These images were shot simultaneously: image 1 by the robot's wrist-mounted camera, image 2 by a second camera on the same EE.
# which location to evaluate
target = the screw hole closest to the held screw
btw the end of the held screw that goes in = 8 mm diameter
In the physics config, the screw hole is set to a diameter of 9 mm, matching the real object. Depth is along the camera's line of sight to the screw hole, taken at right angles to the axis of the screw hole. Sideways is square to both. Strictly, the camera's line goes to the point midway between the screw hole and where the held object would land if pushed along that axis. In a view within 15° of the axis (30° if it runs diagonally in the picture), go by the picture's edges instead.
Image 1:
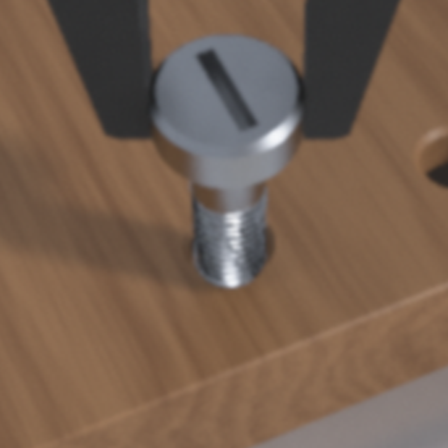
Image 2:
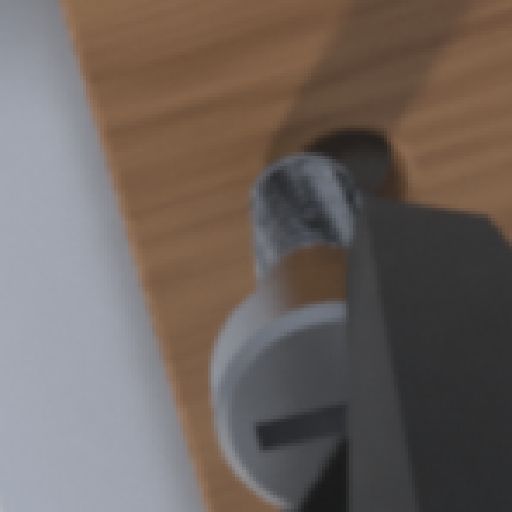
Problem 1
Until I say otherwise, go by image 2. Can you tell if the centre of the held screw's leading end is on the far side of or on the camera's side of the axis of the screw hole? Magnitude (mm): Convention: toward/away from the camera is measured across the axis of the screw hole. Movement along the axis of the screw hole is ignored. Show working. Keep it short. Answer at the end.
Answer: Image 2: leading end at (303, 201), screw hole at (350, 190)
Image 1: leading end at (230, 258), screw hole at (229, 244)
Let g be the gap along the axis, d the offset away from image 2's camera, and s the offset to the right in image 2
s ≈ -3.3 mm
In image 2 it looks -1.1 mm out along the axis: 0.47 g + 0.88 d + 0.02 s = -1.1
In image 1 it looks 0.0 mm across the axis (right is positive): 0.82 d - 0.58 s = 0.0
Solving: g = 2.2 mm, d = -2.3 mm
Answer: camera's side, 2.3 mm
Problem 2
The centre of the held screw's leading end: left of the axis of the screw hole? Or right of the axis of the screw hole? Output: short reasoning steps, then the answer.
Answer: Leading end at (303, 201), screw hole at (350, 190)
Gap along the axis ≈ 2.3 mm
Pushed straight in, it lands at (296, 188)
Its miss has a component of 46.1 px left
Scale that way ≈ 13.87 px/mm
Offset = 46.1 / 13.87 = 3.3 mm
Answer: left
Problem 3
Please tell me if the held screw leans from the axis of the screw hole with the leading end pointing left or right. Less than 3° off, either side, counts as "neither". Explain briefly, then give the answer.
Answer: Leading end at (303, 201)
30 mm back along its center line: (340, 416)
If it were straight, that would be at (420, 403)
The difference has a component of 75.0 px left
At about 16.59 px/mm, that's 75.0 / 16.59 = 4.5 mm
Its rear end leans asin(4.5 / 30) = 9° that way, so its leading end points right
Answer: right
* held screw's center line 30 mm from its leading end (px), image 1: (226, 91)
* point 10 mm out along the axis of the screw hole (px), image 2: (387, 248)
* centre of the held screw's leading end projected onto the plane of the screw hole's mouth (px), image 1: (231, 272)
